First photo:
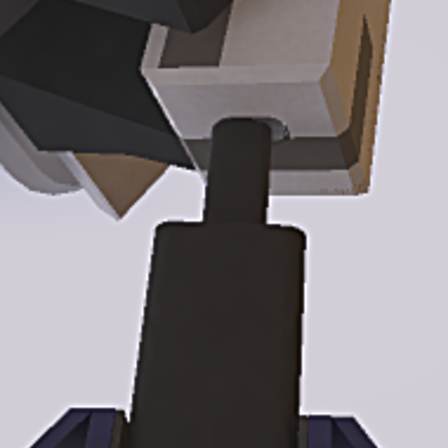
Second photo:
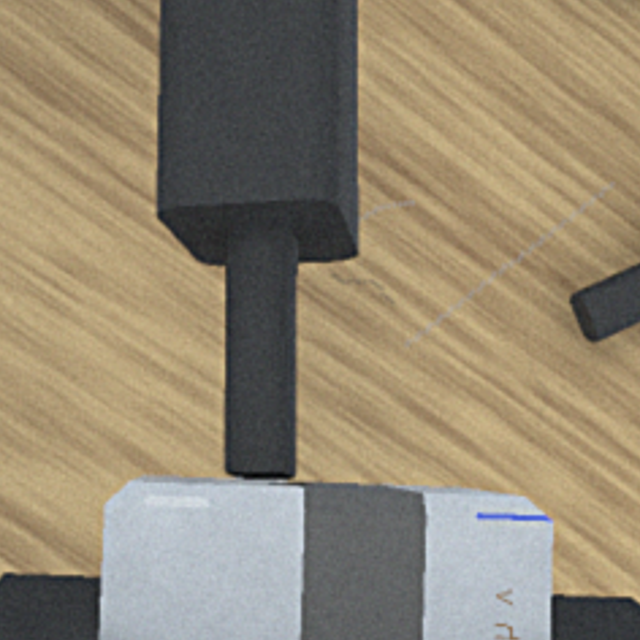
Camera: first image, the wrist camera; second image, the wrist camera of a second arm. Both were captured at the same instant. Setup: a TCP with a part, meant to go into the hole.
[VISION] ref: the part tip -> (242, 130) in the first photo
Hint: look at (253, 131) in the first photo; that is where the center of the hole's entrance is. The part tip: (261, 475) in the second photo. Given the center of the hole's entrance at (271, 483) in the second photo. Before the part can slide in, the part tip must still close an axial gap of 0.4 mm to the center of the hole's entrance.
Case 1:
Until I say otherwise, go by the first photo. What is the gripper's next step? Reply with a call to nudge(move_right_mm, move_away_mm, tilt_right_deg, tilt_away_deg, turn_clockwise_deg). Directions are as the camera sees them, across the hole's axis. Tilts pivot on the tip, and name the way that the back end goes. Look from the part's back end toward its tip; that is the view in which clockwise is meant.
nudge(1.0, 0.3, -5, 4, -13)
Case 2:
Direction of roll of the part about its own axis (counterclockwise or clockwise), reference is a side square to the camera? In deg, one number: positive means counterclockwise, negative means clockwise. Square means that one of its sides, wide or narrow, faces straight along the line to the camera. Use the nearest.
5
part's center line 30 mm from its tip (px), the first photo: (217, 432)
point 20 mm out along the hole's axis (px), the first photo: (217, 320)
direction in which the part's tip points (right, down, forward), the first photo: [0.02, -0.84, 0.54]
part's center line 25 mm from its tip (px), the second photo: (263, 38)
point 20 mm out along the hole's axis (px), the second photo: (284, 122)
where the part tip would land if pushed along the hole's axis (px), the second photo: (260, 483)
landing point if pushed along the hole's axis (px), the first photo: (243, 127)
